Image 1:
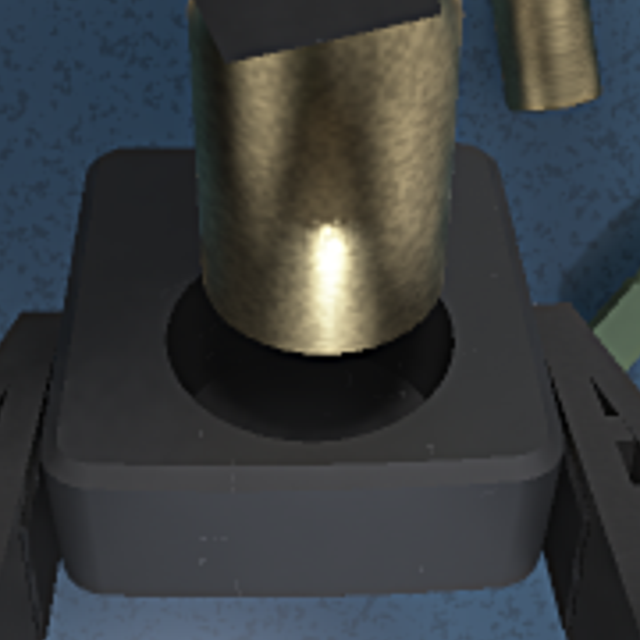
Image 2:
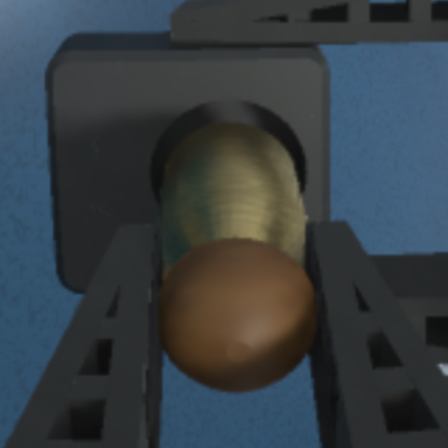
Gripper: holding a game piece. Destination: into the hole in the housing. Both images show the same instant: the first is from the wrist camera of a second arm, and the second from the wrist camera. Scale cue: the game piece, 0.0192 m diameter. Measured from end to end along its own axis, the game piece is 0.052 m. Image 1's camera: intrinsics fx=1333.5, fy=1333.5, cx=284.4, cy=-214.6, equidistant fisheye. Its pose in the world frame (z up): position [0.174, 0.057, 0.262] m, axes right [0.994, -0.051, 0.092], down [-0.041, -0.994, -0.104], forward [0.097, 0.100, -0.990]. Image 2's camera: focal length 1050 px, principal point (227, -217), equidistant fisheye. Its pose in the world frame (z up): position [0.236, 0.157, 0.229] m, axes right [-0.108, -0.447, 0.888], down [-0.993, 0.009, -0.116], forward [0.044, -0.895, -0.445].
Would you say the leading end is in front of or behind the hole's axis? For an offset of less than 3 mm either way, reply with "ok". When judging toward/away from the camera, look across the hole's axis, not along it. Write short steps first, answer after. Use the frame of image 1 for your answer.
Image 1: leading end at (323, 273), hole at (310, 334)
Image 2: leading end at (229, 182), hole at (228, 173)
Let g be the gap along the axis, d the offset away from image 1's camera, and s the offset to the right in image 1
s ≈ 1.0 mm
In image 1 it looks 5.0 mm out along the axis: 0.7 g + 0.71 d = 5.0
In image 2 it looks 0.0 mm across the axis (right is positive): -1.0 d + 0.09 s = 0.0
Solving: g = 7.1 mm, d = 0.1 mm
Answer: ok
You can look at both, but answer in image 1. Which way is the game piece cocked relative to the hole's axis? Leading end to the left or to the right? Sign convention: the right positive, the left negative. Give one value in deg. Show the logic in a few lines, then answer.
Leading end at (323, 273)
20 mm back along its center line: (324, 68)
If it were straight, that would be at (327, 68)
The difference has a component of 2.4 px to the left
At about 13.99 px/mm, that's 2.4 / 13.99 = 0.2 mm
Its rear end leans asin(0.2 / 20) = 1° that way, so its leading end points to the right
Answer: 1
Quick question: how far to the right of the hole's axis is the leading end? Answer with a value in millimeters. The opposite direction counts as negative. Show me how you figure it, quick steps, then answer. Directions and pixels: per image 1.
Leading end at (323, 273), hole at (310, 334)
Gap along the axis ≈ 7.1 mm
Pushed straight in, it lands at (322, 333)
Its miss has a component of 11.8 px to the right
Scale that way ≈ 12.1 px/mm
Offset = 11.8 / 12.1 = 1.0 mm
Answer: 1.0
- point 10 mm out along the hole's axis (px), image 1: (311, 246)
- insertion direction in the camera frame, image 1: [0.00, 0.93, 0.37]
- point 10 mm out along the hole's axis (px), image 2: (230, 195)
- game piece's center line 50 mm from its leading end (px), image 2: (238, 343)
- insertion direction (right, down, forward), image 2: [-0.02, 0.05, 1.00]
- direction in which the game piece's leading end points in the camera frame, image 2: [-0.02, 0.04, 1.00]
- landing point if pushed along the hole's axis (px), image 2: (228, 167)
